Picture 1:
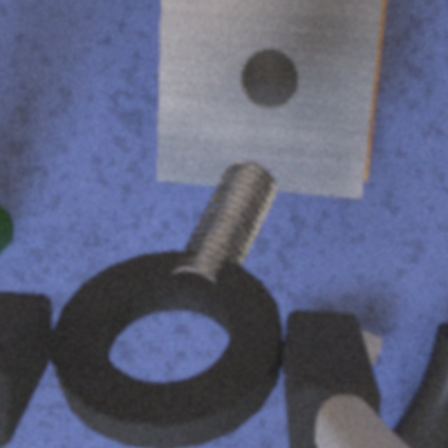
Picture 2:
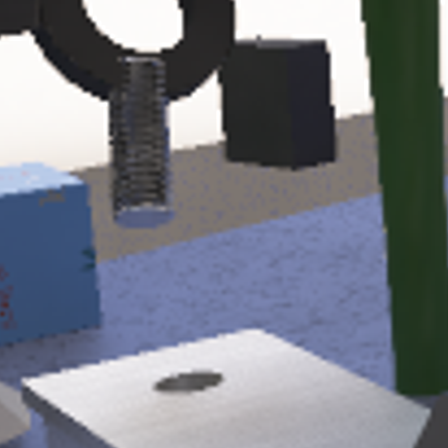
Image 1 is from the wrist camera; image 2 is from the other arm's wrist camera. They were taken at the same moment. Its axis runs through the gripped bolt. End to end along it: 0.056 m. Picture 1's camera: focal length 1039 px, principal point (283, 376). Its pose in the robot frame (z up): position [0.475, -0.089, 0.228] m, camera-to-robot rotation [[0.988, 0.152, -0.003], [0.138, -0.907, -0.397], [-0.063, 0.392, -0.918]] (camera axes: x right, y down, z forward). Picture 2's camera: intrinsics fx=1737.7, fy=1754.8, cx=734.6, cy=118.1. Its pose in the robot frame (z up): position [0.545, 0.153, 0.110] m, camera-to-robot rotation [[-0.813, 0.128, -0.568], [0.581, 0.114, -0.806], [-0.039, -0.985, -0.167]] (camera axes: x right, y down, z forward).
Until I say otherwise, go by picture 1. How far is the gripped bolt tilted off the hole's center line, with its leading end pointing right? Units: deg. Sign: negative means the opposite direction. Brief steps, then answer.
Leading end at (251, 180)
50 mm back along its center line: (139, 402)
If it were straight, that would be at (216, 266)
The difference has a component of 92.4 px left
At about 7.24 px/mm, that's 92.4 / 7.24 = 12.8 mm
Its tail end leans asin(12.8 / 50) = 15° that way, so its leading end points right
Final answer: 15
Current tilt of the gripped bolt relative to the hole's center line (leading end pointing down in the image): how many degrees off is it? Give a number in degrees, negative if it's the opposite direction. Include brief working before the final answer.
Leading end at (251, 180)
50 mm back along its center line: (139, 402)
If it were straight, that would be at (216, 266)
The difference has a component of 158.4 px down in the image
At about 6.82 px/mm, that's 158.4 / 6.82 = 23.2 mm
Its tail end leans asin(23.2 / 50) = 28° that way, so its leading end points up in the image
Final answer: -28
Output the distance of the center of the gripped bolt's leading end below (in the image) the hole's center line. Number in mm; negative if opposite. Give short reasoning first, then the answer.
Leading end at (251, 180), hole at (269, 79)
Gap along the axis ≈ 24.3 mm
Pushed straight in, it lands at (263, 153)
Its miss has a component of 74.2 px down in the image
Scale that way ≈ 5.3 px/mm
Offset = 74.2 / 5.3 = 14.0 mm
Final answer: 14.0
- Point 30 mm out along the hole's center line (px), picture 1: (255, 103)
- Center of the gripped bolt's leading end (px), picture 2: (143, 218)
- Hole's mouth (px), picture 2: (189, 382)
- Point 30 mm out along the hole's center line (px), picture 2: (171, 197)
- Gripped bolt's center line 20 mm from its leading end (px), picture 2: (138, 106)
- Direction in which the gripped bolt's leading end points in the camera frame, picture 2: [0.17, 0.92, -0.36]
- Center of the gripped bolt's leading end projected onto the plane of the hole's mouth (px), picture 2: (157, 363)
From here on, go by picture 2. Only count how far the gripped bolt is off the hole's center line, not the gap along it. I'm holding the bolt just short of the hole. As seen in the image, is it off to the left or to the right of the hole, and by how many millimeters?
To the left, 4.6 mm
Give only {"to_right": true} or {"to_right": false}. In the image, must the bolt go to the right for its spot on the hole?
{"to_right": true}
